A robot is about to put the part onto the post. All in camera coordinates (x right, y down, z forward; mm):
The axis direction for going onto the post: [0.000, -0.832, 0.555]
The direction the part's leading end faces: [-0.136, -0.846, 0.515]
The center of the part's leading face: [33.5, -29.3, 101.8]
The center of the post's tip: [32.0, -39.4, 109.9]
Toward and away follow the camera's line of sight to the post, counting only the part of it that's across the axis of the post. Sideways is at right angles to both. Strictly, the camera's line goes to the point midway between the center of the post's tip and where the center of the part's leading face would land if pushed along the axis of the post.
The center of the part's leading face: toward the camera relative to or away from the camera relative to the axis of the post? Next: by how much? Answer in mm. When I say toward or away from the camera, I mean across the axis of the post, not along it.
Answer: Toward, 0.4 mm
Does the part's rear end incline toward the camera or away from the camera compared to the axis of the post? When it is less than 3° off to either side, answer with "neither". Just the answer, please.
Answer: Away
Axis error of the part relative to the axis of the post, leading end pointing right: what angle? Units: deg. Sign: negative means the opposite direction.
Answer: -6.0
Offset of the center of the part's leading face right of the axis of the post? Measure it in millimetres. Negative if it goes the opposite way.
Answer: 1.9
